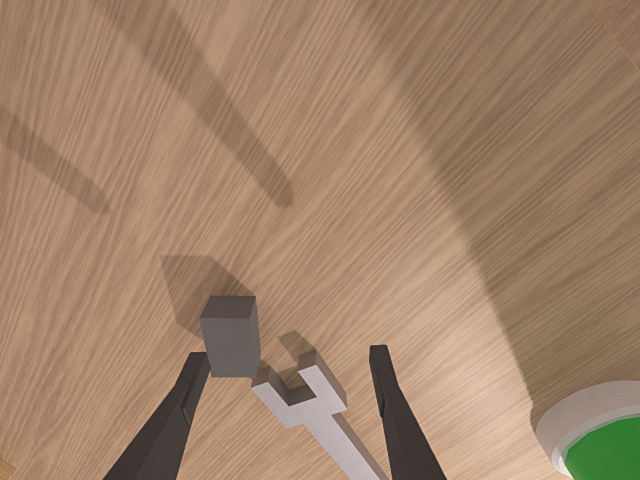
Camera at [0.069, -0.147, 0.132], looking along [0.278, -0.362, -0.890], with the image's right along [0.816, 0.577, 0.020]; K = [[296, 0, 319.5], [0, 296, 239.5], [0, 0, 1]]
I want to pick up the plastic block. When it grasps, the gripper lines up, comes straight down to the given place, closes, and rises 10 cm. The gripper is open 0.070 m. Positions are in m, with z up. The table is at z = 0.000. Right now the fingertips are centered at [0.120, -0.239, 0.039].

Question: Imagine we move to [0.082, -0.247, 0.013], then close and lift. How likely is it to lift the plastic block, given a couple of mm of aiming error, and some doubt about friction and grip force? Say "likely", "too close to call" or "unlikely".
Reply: unlikely

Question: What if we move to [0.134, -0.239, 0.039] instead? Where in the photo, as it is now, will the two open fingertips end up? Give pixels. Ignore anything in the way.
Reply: [239, 372] and [394, 366]
